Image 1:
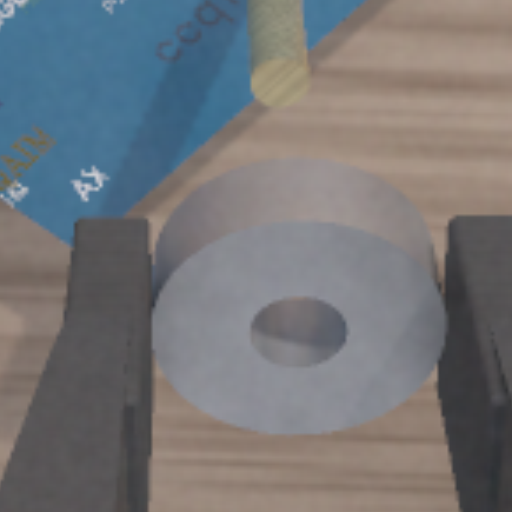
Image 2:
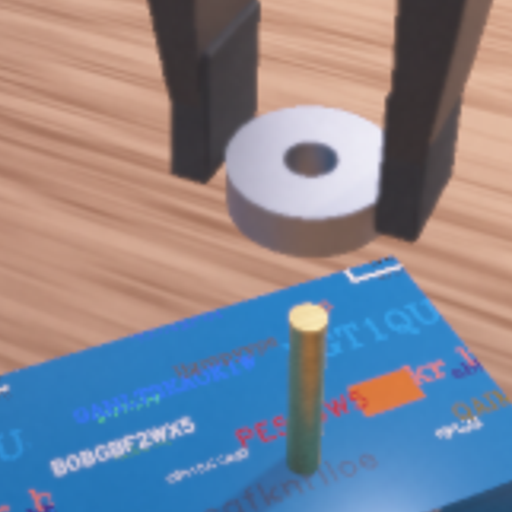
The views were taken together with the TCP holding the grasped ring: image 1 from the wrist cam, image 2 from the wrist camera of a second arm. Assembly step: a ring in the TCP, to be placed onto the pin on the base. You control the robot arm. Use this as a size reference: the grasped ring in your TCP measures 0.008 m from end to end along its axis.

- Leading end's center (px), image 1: (293, 264)
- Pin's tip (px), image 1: (279, 82)
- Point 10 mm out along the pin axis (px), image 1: (284, 142)
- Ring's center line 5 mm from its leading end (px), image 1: (296, 305)
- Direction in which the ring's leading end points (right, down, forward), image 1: [0.01, -0.50, 0.87]
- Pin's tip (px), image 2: (308, 317)
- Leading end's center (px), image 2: (310, 200)
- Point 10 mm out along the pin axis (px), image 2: (310, 271)
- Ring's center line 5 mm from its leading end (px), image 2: (310, 175)
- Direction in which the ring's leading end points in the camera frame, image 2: [0.05, 0.80, 0.59]
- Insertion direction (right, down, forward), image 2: [0.04, 0.83, 0.56]
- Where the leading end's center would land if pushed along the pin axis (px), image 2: (306, 323)
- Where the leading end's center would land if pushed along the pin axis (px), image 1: (281, 94)
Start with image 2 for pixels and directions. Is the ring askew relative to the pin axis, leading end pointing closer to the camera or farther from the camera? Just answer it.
Farther
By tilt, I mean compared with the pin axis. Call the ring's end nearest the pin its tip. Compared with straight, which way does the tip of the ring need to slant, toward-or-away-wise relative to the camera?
Toward the camera
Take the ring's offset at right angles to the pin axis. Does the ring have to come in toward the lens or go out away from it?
out
